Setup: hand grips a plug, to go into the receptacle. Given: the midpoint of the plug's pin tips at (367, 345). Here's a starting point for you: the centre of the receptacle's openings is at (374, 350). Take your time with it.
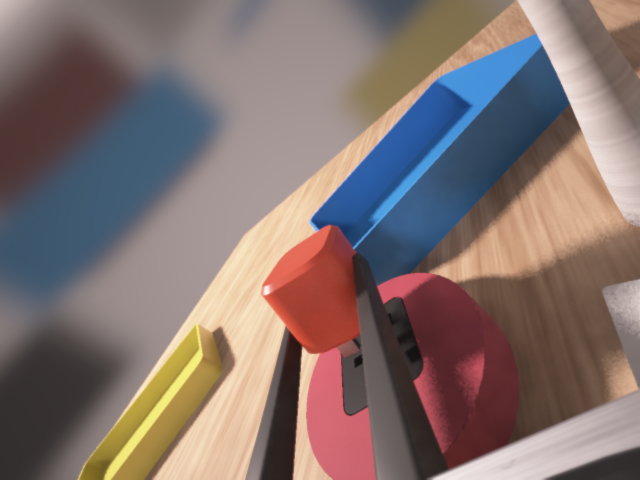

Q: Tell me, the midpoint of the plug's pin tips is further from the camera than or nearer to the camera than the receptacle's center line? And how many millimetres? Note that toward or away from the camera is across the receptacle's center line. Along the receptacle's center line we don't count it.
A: 0 mm

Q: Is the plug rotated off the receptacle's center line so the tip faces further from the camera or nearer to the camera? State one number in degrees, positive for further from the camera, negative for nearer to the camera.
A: -4.5

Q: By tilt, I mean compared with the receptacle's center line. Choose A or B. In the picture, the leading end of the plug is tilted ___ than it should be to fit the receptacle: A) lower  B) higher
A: A

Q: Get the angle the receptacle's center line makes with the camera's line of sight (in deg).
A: 51.7

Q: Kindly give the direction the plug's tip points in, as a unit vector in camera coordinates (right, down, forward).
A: [0.58, 0.79, 0.19]

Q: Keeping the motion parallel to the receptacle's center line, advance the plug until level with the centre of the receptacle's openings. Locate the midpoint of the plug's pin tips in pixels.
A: (374, 350)

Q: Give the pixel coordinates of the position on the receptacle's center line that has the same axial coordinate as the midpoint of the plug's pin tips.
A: (367, 344)
